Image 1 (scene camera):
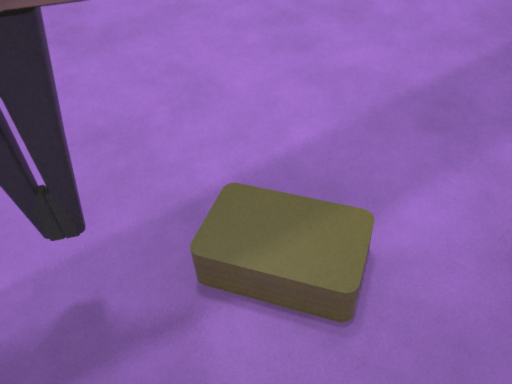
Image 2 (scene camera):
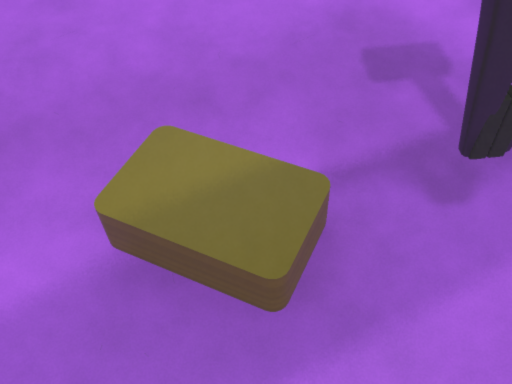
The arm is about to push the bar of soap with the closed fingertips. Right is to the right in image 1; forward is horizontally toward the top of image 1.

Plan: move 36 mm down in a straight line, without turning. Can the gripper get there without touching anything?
Yes.
